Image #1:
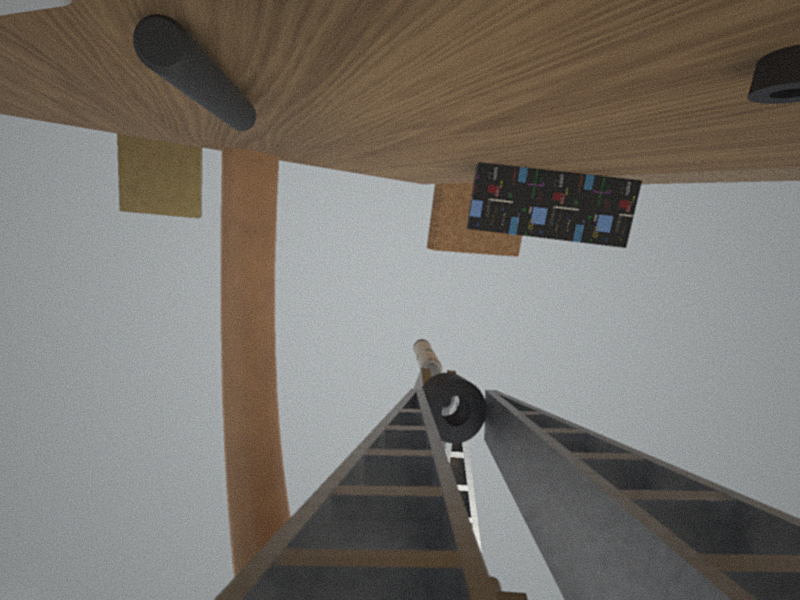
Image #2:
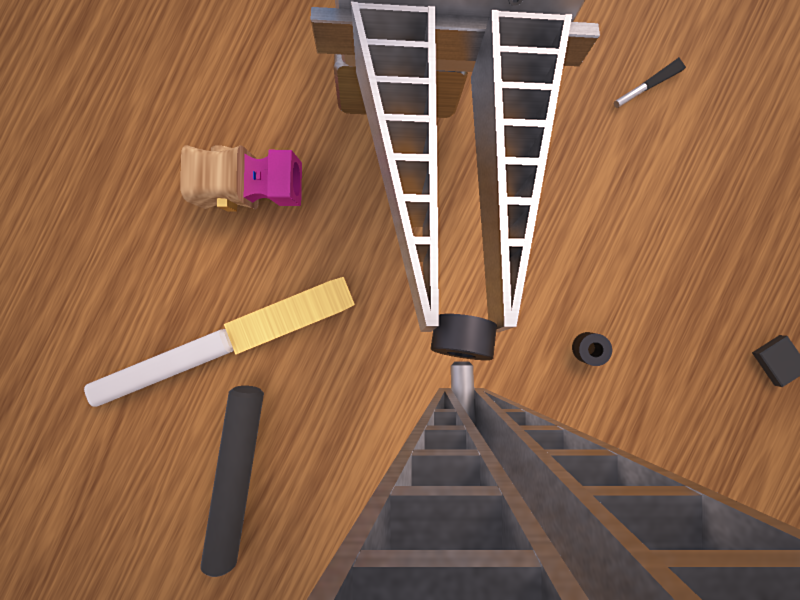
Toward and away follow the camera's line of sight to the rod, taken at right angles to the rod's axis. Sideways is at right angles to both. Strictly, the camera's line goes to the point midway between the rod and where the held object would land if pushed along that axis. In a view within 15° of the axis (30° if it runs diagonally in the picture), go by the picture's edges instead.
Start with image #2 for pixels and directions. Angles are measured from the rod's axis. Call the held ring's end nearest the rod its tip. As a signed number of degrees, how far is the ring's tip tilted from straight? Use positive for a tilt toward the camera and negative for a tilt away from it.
+4°

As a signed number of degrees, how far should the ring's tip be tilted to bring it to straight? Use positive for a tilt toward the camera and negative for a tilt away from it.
-4°

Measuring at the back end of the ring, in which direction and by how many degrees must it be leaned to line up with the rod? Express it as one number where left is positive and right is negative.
+9°

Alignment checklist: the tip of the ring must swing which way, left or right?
right

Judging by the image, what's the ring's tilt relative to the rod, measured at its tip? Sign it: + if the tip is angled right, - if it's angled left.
-9°
